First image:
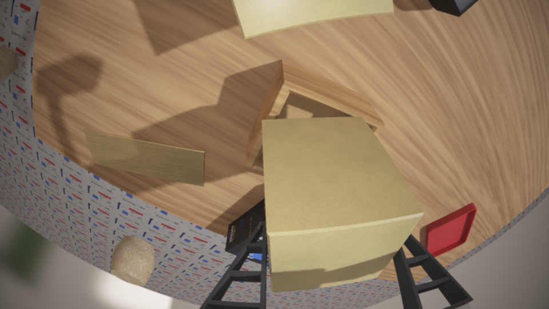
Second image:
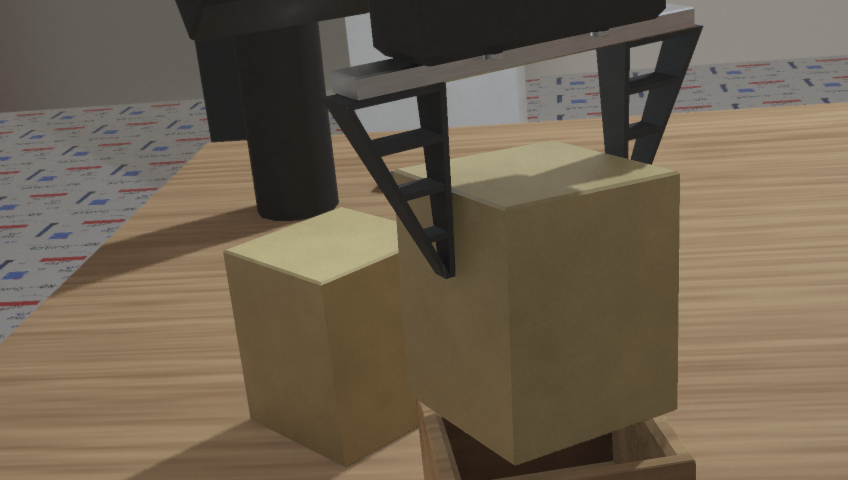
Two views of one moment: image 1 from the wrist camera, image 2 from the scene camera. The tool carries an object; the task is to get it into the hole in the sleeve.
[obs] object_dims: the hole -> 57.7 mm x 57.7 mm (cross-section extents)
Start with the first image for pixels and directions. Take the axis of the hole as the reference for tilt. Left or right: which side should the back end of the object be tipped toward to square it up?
Left

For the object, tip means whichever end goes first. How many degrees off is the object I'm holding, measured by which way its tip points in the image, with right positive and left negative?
-4°

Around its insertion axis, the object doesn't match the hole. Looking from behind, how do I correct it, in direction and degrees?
Clockwise by 23°

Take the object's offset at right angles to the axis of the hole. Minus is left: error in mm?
-3 mm

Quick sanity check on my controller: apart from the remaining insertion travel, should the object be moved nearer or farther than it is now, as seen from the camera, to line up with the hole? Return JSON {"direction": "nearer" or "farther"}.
{"direction": "nearer"}

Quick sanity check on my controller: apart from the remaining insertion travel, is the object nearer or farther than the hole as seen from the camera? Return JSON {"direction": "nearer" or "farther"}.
{"direction": "farther"}
